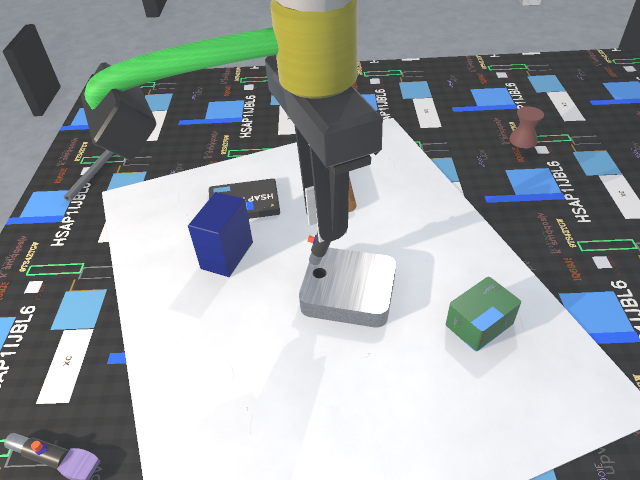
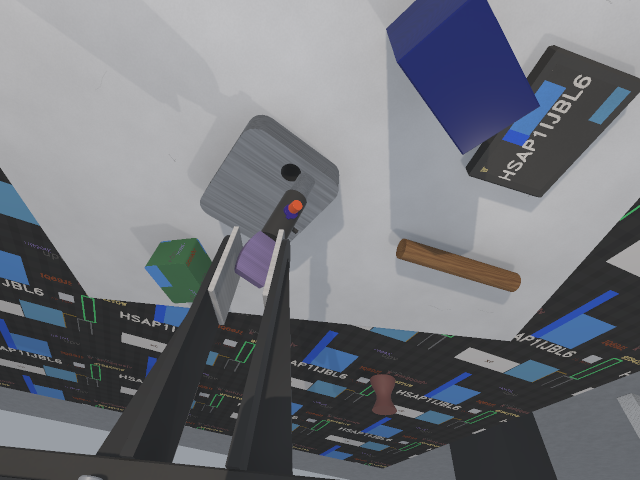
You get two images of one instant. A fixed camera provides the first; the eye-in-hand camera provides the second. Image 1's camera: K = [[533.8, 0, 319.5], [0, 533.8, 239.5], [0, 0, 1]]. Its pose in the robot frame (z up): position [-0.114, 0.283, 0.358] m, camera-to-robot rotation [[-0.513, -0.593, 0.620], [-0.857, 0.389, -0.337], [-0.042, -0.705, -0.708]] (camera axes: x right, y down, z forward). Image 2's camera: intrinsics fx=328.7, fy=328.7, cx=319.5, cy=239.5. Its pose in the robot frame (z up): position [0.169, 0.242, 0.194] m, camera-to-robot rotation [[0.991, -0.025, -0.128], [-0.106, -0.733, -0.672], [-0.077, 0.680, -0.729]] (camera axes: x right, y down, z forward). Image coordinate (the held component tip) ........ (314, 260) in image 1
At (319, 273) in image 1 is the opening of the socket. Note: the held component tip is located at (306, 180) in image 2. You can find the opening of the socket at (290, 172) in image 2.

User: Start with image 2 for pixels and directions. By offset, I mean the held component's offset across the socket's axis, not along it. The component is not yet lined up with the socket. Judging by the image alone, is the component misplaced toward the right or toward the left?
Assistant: Toward the right

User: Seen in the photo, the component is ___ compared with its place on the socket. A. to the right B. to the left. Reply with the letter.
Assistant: A

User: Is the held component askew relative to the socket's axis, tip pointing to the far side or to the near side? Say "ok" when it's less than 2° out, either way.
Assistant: Near side

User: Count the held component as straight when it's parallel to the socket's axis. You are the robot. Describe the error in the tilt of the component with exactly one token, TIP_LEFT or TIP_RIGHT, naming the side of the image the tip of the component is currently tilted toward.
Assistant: TIP_RIGHT

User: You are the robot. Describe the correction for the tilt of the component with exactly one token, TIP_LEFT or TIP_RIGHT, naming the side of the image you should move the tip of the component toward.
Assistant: TIP_LEFT
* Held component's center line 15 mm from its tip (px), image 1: (318, 250)
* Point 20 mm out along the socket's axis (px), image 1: (318, 255)
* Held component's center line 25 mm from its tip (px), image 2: (287, 213)
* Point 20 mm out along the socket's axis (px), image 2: (285, 194)
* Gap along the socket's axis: 6.0 mm
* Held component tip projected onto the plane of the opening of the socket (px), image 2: (307, 173)
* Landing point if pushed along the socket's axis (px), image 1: (315, 265)
